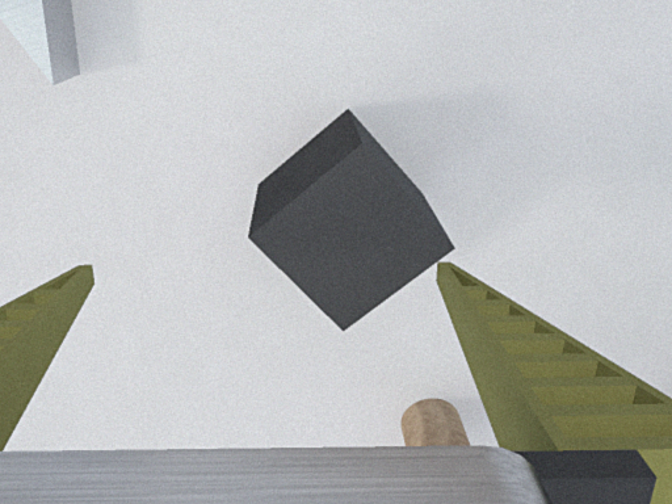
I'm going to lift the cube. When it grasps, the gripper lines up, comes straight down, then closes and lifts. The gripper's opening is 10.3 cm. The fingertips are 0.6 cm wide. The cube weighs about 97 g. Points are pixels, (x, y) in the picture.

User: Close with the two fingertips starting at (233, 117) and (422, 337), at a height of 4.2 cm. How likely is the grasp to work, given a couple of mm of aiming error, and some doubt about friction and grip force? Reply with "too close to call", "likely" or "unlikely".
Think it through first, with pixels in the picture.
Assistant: Way in: clear.
The fingers overlap it by 0.5 cm from their tips.
Width at the pads: 4.7 cm
Once gripped, the pads press on it head-on.
Weight: about 97 g
Center of mass: (345, 212), 0.4 cm horizontally from the middle of where it's gripped
The pads can hold that.
Answer: likely
